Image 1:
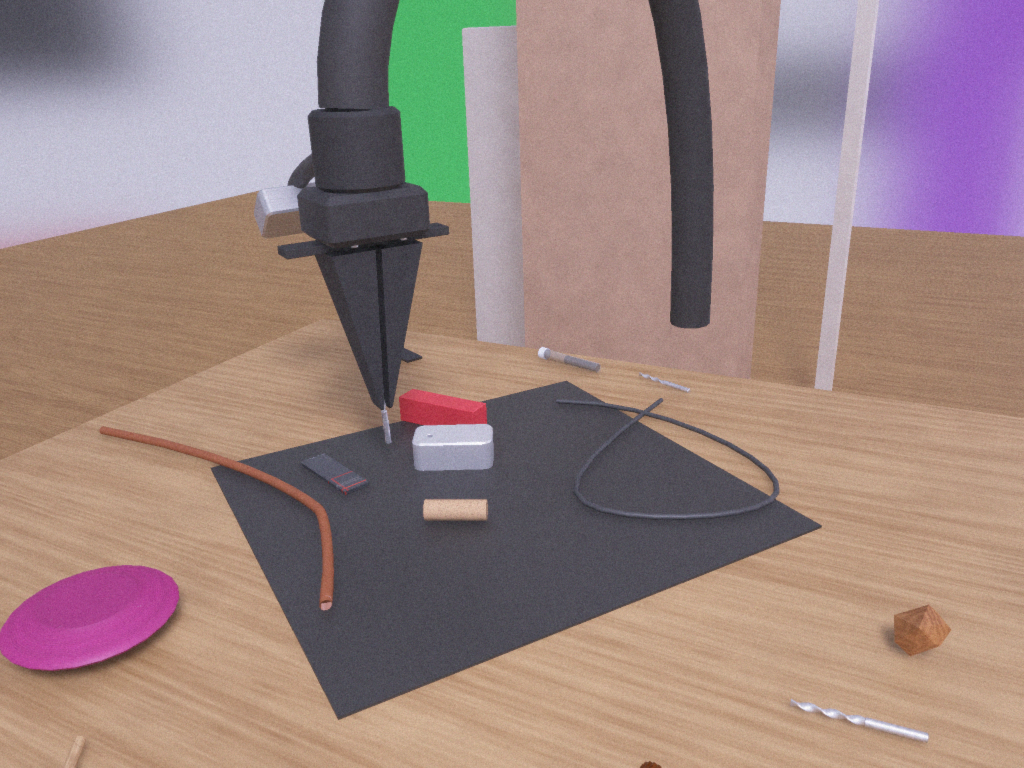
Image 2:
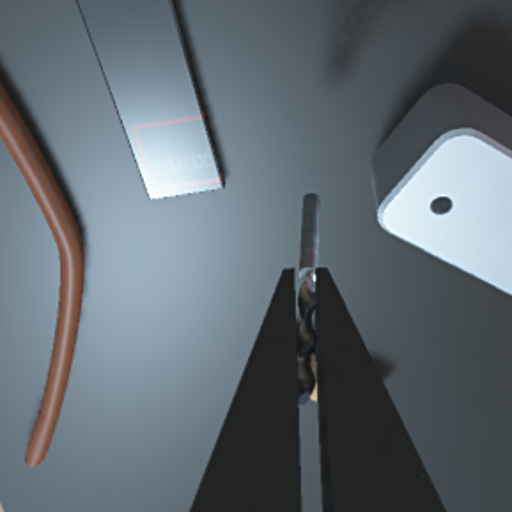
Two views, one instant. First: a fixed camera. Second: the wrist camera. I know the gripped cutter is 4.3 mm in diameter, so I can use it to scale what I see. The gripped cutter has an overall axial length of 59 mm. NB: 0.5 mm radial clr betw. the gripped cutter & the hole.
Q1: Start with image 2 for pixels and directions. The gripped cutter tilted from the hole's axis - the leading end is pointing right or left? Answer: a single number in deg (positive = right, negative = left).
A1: 3.5
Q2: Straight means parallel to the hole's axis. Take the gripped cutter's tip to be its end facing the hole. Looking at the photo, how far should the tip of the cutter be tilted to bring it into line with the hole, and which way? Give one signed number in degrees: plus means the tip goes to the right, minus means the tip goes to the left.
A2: -3.5°
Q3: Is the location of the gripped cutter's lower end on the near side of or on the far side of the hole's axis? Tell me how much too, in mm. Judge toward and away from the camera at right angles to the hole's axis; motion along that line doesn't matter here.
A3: near side, 10 mm
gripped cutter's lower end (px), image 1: [388, 442]
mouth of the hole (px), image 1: [429, 436]
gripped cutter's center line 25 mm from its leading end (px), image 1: [384, 412]
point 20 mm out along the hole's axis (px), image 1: [427, 411]
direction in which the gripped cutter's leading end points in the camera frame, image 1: [0.07, 0.90, 0.42]
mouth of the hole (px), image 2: [441, 205]
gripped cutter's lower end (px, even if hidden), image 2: [311, 198]
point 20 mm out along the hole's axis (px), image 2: [455, 260]
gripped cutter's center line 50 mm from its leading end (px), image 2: [305, 361]
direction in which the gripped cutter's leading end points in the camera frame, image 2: [0.04, -0.69, 0.72]
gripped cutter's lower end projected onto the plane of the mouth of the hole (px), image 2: [311, 194]
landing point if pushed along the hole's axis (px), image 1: [388, 444]
